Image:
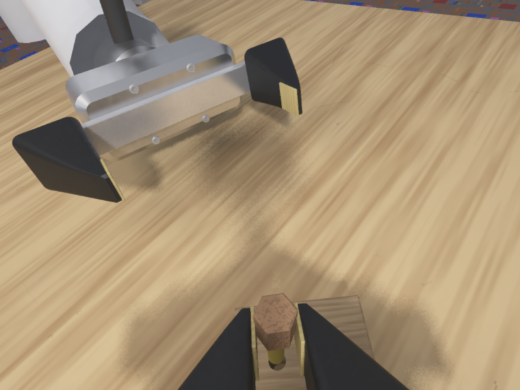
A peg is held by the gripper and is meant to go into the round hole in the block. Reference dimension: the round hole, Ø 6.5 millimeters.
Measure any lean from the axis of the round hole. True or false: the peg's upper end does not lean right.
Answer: false
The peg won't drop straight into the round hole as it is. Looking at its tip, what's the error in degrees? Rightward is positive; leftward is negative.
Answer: -7°
